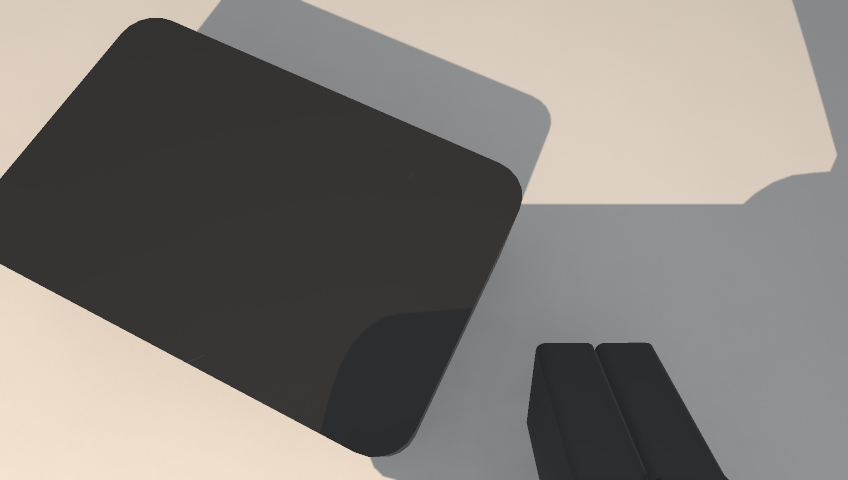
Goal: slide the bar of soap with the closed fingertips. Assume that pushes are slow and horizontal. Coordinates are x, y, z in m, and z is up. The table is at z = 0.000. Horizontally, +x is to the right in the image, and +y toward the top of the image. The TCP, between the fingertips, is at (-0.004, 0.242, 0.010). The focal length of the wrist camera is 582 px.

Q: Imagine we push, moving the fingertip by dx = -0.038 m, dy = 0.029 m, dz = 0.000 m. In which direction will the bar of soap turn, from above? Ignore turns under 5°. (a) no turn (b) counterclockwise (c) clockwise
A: b

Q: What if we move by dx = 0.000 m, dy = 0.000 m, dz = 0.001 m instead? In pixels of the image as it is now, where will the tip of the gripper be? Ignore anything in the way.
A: (588, 384)
